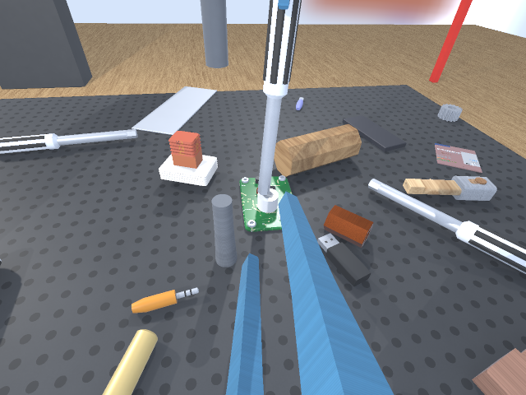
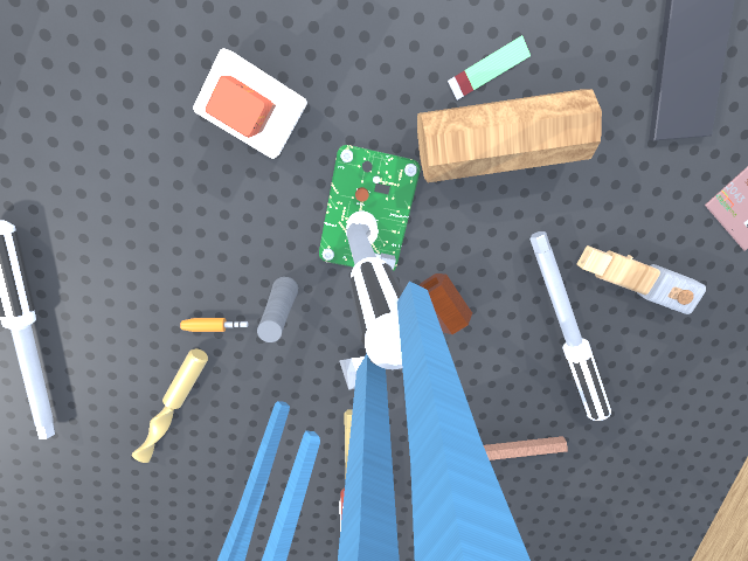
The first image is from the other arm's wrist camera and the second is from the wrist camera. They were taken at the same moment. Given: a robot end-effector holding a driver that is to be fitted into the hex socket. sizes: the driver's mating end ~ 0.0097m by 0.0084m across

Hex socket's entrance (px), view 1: [268, 194]

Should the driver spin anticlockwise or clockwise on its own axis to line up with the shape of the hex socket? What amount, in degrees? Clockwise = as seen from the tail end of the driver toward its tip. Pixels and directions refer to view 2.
Anticlockwise, 3°
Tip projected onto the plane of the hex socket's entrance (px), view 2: [354, 230]
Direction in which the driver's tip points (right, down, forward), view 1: [-0.09, 0.80, 0.59]

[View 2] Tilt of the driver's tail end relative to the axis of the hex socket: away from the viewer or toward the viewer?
Toward

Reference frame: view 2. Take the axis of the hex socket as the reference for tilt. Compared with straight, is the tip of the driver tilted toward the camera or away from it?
The tip is tilted 3° away from the camera.
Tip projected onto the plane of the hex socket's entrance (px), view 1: [263, 194]

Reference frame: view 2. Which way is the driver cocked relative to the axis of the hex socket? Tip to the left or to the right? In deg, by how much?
Left, 5°
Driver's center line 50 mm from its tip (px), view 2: [363, 255]
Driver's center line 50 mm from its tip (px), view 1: [270, 135]
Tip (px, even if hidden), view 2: [354, 231]
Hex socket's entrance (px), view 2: [362, 231]
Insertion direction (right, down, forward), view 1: [-0.04, 0.76, 0.65]
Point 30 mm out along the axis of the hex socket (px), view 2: [362, 248]

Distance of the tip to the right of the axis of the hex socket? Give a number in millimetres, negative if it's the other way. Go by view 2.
-3.9

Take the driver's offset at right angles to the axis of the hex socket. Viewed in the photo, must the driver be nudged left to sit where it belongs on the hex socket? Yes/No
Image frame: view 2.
No
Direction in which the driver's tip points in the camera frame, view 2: [-0.13, -0.30, 0.94]
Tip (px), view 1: [263, 192]
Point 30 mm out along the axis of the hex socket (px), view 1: [270, 164]
